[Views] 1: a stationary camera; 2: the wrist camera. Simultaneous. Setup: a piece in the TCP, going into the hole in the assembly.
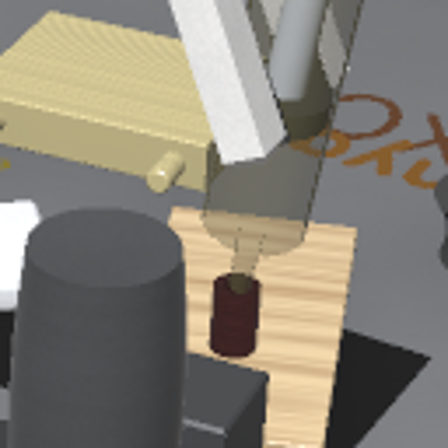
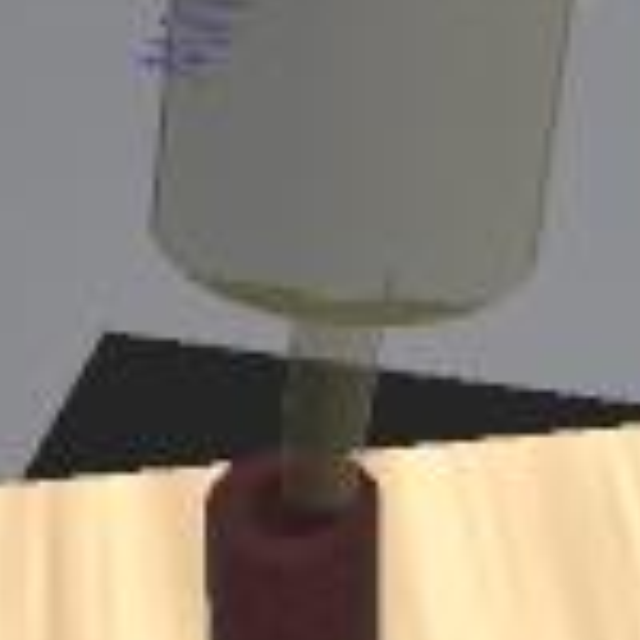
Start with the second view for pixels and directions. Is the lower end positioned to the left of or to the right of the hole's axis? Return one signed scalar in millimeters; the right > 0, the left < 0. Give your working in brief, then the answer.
Lower end at (317, 489), hole at (293, 503)
Gap along the axis ≈ 0.5 mm
Pushed straight in, it lands at (317, 496)
Its miss has a component of 24.7 px to the right
Scale that way ≈ 17.23 px/mm
Offset = 24.7 / 17.23 = 1.4 mm
So: +1.4
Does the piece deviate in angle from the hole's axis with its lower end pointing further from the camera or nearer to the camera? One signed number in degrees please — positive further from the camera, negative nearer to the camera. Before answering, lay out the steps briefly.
Lower end at (317, 489)
30 mm back along its center line: (371, 25)
If it were straight, that would be at (316, 58)
The difference has a component of 39.3 px further from the camera
At about 9.54 px/mm, that's 39.3 / 9.54 = 4.1 mm
Its top leans asin(4.1 / 30) = 8° that way, so its lower end points nearer to the camera
So: -8
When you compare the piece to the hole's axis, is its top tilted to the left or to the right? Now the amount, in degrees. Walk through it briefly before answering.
Lower end at (317, 489)
30 mm back along its center line: (371, 25)
If it were straight, that would be at (316, 58)
The difference has a component of 55.5 px to the right
At about 18.53 px/mm, that's 55.5 / 18.53 = 3.0 mm
Its top leans asin(3.0 / 30) = 6° that way, so its lower end points to the left
So: Right, 6°
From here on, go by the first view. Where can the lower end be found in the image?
(238, 286)
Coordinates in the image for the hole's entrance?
(237, 285)
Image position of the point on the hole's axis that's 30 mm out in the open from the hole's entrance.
(247, 160)
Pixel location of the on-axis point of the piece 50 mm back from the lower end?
(284, 94)
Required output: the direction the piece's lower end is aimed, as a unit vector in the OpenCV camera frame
[-0.20, 0.80, 0.57]
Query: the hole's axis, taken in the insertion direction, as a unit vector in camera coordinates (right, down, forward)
[-0.08, 0.88, 0.47]
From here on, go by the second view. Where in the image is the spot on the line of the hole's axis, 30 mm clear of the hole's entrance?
(289, 72)
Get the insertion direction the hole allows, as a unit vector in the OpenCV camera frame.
[-0.09, 0.87, 0.48]
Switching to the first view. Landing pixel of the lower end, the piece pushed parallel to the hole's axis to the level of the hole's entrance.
(238, 289)
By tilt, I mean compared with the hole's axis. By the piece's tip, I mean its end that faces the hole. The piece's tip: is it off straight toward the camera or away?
Away, by 7°.
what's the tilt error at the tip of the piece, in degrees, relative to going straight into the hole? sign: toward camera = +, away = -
-7°
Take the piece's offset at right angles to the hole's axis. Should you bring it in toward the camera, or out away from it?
Out away from it
